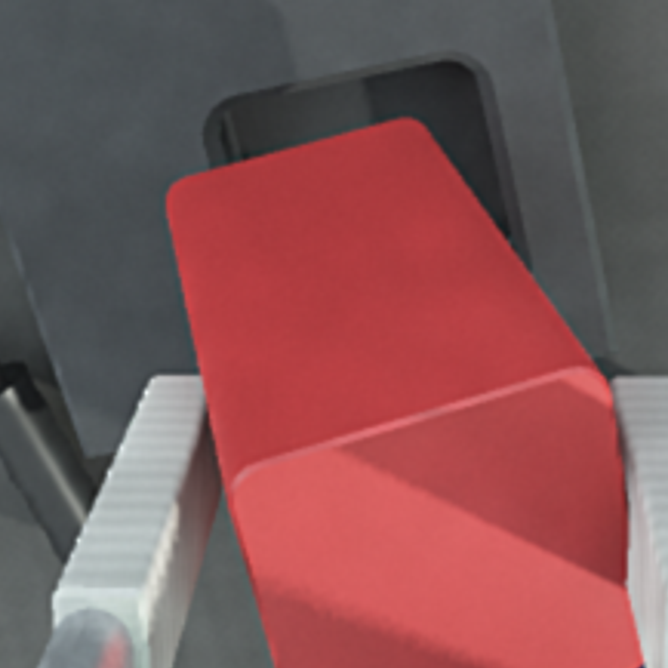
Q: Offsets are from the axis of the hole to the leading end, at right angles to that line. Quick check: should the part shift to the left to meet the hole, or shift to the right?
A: It should shift to the right.
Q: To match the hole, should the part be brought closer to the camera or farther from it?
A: Closer
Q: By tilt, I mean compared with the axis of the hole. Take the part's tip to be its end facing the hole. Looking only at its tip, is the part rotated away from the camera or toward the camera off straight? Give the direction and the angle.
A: Away from the camera, 3.1°
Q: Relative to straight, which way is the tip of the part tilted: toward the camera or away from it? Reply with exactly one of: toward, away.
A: away
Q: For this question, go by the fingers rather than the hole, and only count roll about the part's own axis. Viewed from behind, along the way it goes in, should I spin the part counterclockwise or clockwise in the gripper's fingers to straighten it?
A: clockwise
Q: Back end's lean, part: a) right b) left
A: a
